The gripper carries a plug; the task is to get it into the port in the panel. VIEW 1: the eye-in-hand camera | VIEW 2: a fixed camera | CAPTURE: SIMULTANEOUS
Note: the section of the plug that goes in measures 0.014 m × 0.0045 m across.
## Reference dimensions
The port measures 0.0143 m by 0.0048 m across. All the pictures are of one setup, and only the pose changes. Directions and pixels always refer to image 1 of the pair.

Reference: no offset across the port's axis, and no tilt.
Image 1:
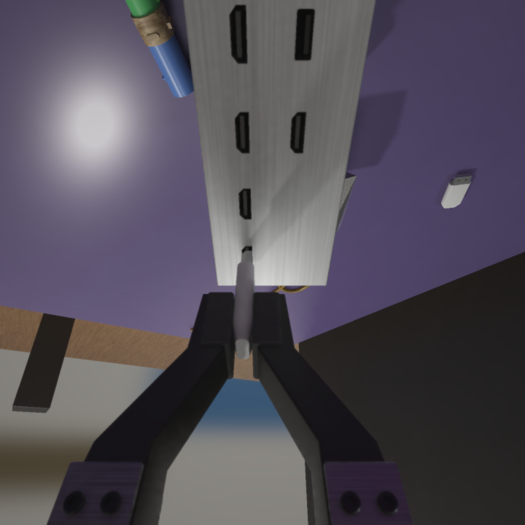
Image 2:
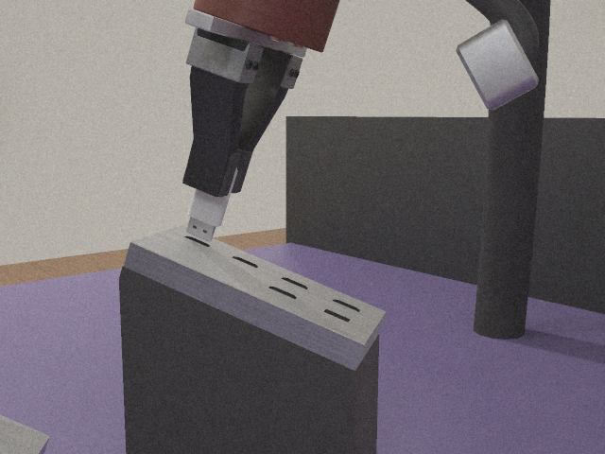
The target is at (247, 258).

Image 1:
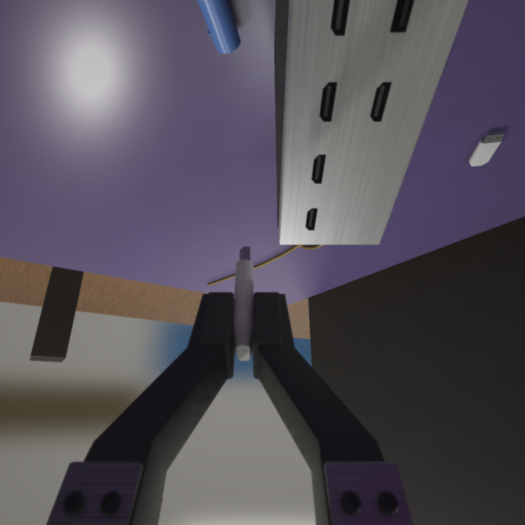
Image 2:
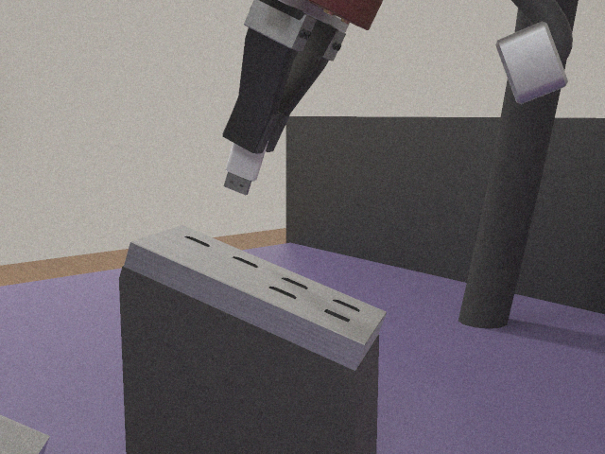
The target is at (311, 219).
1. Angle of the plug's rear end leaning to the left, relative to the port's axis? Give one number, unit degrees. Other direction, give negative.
-0.9
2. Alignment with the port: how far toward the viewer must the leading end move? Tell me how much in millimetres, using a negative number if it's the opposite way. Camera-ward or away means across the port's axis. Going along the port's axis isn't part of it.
-2.9
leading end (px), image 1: (245, 257)
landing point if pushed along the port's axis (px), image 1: (247, 218)
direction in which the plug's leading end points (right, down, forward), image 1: [-0.02, -0.75, 0.66]
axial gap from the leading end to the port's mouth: 25.2 mm

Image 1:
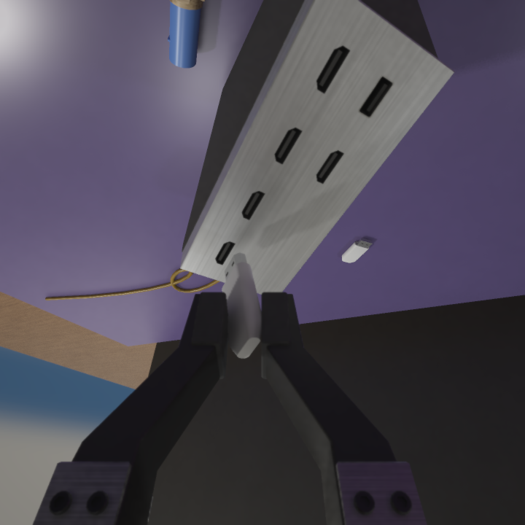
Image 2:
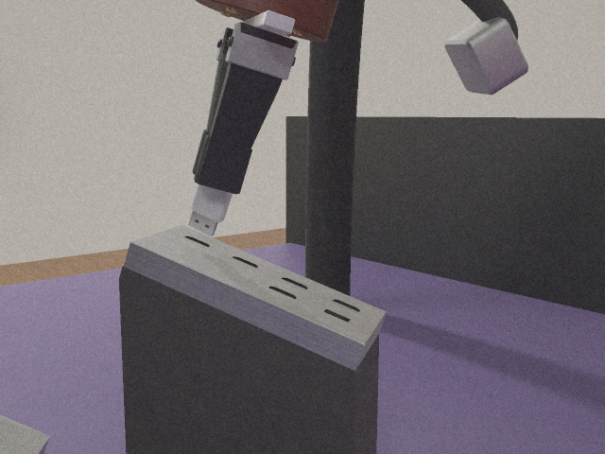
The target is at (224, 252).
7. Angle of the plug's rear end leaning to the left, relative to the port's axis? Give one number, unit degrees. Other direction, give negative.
-6.2
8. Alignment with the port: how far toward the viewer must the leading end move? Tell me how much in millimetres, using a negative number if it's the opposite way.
0.0
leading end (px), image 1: (233, 264)
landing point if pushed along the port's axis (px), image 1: (233, 253)
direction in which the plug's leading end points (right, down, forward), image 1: [-0.18, -0.64, 0.75]
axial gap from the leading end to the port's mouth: 7.7 mm

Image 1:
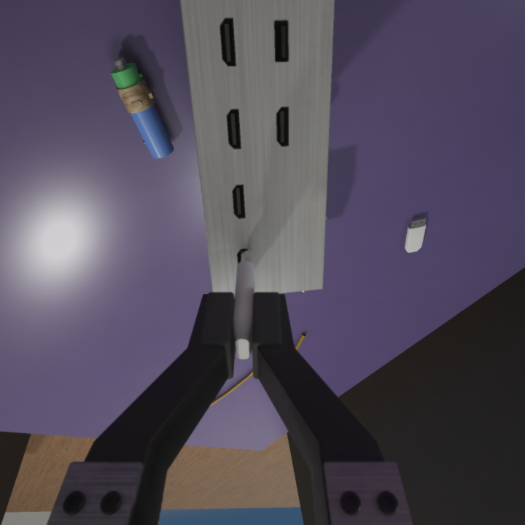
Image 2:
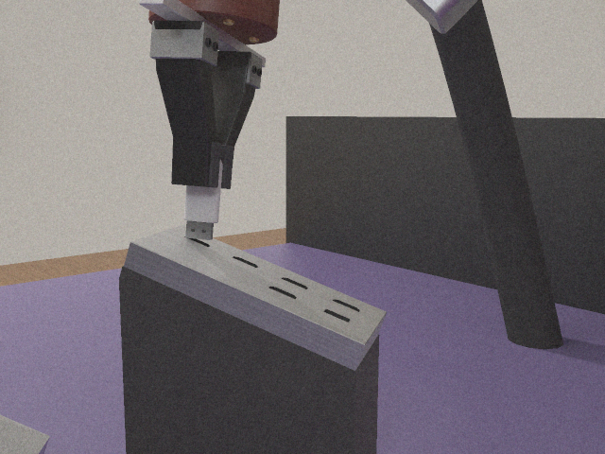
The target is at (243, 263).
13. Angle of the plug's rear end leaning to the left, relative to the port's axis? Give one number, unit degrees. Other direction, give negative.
10.2
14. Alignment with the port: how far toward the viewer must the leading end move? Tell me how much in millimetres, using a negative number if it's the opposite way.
-0.9
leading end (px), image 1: (247, 262)
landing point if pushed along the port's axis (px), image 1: (246, 260)
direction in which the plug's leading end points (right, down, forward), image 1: [0.00, -0.66, 0.75]
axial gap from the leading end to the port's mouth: 2.1 mm
